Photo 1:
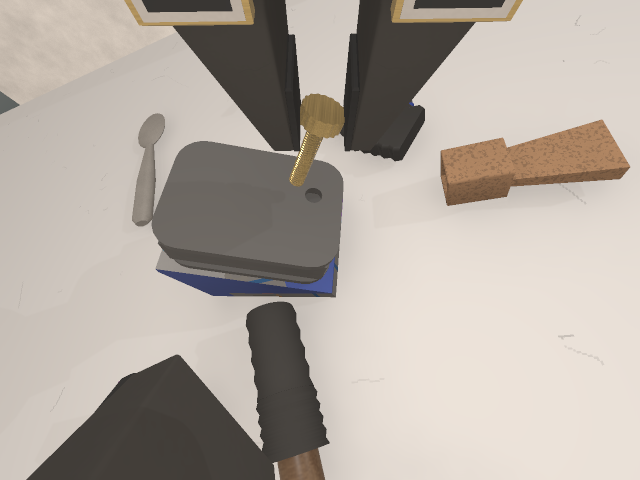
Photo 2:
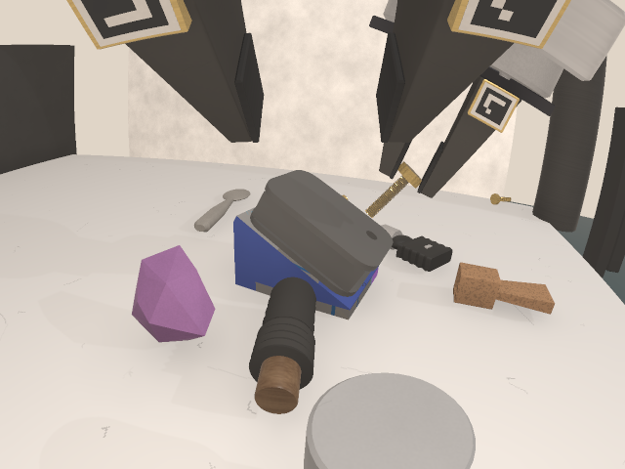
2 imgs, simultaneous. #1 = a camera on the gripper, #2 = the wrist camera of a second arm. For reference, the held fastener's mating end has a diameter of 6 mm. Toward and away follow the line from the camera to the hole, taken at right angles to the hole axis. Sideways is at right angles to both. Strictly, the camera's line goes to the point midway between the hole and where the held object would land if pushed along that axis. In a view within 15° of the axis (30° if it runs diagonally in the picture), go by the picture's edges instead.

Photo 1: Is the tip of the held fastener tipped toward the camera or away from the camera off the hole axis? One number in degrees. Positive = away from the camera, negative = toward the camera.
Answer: -9.5
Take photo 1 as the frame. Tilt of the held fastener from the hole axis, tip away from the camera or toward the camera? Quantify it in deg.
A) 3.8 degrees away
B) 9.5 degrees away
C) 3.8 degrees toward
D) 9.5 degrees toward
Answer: D
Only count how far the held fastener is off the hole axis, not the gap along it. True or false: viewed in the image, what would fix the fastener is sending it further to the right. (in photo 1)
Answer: True
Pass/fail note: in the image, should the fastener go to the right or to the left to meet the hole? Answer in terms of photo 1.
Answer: To the right
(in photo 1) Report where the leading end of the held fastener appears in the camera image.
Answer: x=296, y=181
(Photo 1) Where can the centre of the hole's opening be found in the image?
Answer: x=313, y=195
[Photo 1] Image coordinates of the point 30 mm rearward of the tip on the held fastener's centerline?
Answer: x=321, y=116
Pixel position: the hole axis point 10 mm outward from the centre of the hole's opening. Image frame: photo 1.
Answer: x=317, y=181
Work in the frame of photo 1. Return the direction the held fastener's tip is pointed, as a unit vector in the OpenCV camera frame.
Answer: [-0.31, 0.52, 0.79]
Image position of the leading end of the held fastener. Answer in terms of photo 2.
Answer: x=368, y=214
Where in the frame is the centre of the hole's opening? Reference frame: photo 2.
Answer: x=371, y=235
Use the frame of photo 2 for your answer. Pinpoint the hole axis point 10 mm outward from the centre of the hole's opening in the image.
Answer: x=382, y=221
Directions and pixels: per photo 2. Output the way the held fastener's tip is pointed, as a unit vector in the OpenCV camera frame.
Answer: [-0.66, 0.65, 0.38]
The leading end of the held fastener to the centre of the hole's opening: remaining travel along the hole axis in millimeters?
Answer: 9.2 mm
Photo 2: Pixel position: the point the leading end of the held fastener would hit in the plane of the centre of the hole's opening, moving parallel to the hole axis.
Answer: x=359, y=226
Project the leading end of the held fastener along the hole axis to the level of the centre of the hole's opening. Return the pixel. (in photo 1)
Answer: x=294, y=193
